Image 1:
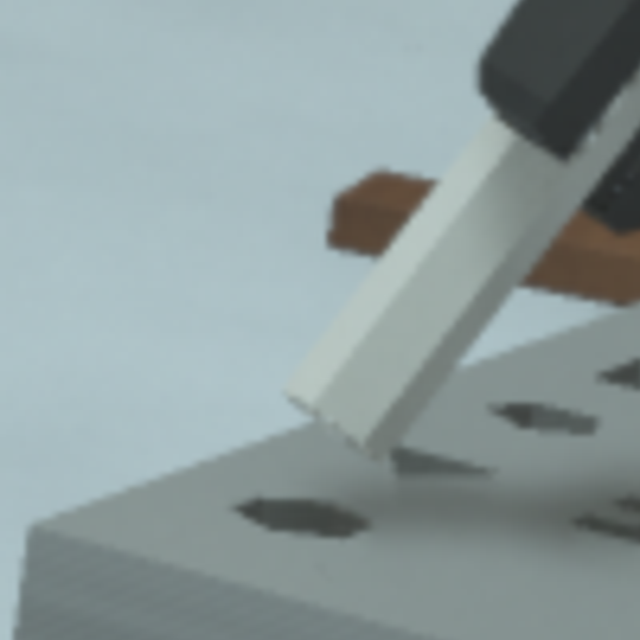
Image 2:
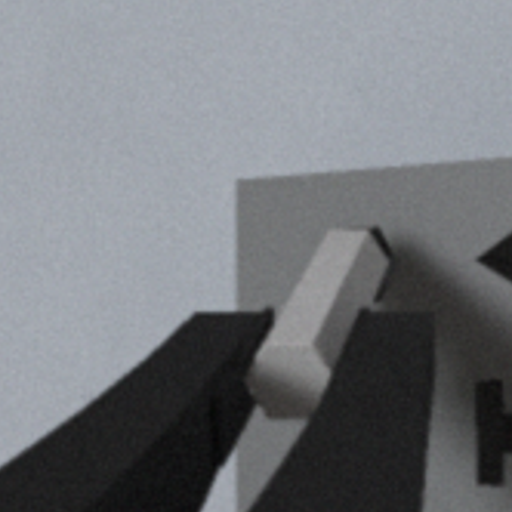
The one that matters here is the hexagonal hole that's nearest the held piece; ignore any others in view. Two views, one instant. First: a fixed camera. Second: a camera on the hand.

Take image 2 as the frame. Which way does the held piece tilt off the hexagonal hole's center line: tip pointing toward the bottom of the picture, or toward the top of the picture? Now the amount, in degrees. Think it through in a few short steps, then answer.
Tip at (350, 261)
30 mm back along its center line: (304, 354)
If it were straight, that would be at (149, 247)
The difference has a component of 95.2 px toward the bottom of the picture
At about 11.28 px/mm, that's 95.2 / 11.28 = 8.4 mm
Its back end leans asin(8.4 / 30) = 16° that way, so its tip points toward the top of the picture
Answer: up, 16°
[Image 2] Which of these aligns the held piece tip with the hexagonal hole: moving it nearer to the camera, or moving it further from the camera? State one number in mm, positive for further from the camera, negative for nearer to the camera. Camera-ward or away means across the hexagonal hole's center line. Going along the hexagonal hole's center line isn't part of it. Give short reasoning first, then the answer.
Image 2: tip at (350, 261), hexagonal hole at (361, 265)
Image 1: tip at (329, 429), hexagonal hole at (301, 516)
Let g be the gap along the axis, d the offset away from image 2's camera, and s the offset downward in image 2
s ≈ -0.3 mm
In image 2 it looks 1.2 mm out along the axis: 0.59 g + 0.81 d = 1.2
In image 1 it looks 5.8 mm out along the axis: 0.97 g - 0.23 d - 0.13 s = 5.8
Solving: g = 5.4 mm, d = -2.4 mm
Answer: 2.4
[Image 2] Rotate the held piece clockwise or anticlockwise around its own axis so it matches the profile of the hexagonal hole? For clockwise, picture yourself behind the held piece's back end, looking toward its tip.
anticlockwise
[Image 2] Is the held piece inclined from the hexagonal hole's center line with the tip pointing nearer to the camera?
no
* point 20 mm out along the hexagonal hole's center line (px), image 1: (347, 213)
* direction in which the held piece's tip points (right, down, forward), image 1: [-0.61, 0.79, -0.07]
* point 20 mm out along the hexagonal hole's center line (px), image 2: (240, 257)
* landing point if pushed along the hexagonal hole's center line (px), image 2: (380, 263)
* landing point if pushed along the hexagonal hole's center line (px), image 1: (317, 509)
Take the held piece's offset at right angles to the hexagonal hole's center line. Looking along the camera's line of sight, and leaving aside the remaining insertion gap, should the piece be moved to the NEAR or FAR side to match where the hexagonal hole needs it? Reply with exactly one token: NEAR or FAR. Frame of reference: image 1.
NEAR
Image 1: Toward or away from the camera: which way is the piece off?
Away from the camera
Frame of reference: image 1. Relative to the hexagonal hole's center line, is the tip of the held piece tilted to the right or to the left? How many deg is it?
left, 29°
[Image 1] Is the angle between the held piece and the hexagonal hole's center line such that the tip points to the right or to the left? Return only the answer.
left
